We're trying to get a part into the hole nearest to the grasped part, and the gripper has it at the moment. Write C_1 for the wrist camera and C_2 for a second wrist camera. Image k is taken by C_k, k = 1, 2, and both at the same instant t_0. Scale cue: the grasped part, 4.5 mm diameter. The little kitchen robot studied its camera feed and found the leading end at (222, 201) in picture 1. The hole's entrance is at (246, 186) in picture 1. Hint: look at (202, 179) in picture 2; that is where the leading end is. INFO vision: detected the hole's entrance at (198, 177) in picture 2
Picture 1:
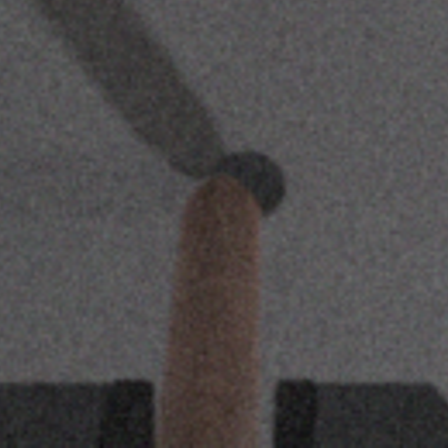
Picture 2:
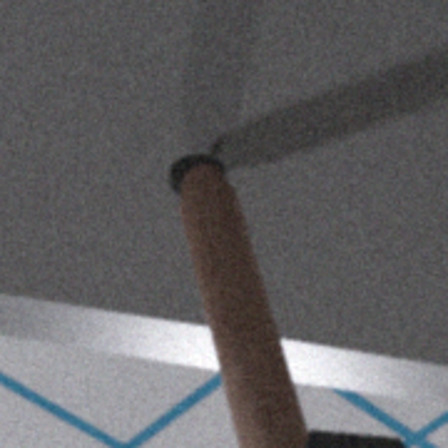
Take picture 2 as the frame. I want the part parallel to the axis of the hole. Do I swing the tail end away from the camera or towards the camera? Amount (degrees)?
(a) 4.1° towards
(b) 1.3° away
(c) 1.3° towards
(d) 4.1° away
a
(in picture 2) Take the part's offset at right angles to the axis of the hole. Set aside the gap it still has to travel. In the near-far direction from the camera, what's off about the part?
It's too near the camera.
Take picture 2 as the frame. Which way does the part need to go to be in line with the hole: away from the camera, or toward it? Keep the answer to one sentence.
It needs to go away from the camera.
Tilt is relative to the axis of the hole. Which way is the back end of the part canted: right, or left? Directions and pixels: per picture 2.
It's canted right.
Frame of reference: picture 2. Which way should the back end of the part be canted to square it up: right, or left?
It should be canted left.
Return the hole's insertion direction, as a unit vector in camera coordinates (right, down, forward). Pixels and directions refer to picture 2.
[-0.08, -0.55, 0.83]
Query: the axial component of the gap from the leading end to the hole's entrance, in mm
1.8 mm
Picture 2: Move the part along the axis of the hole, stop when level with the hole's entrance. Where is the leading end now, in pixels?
(203, 164)
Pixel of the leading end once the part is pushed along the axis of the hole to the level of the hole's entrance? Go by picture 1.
(224, 183)
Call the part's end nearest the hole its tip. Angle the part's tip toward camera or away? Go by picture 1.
toward
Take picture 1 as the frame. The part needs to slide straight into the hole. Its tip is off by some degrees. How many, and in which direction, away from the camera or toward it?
13.3 degrees, away from the camera.
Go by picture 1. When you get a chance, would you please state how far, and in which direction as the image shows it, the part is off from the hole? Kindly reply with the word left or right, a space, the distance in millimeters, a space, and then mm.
left 1.4 mm
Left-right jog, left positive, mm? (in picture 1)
-1.4 mm
